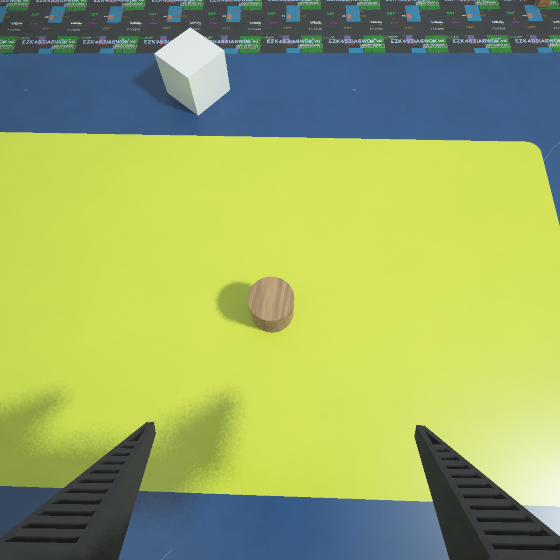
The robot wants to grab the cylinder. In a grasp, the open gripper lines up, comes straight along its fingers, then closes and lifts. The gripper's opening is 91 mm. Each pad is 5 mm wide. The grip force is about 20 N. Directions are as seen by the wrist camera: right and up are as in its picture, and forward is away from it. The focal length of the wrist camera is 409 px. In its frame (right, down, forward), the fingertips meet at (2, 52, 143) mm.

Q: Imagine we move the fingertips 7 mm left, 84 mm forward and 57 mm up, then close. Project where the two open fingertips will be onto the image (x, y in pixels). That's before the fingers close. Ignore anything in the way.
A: (189, 271) and (353, 272)

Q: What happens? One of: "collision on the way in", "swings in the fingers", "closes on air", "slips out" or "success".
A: closes on air

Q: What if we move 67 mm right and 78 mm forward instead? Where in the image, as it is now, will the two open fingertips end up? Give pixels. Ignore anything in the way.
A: (322, 375) and (491, 377)

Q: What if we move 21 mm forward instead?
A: (171, 408) and (397, 411)
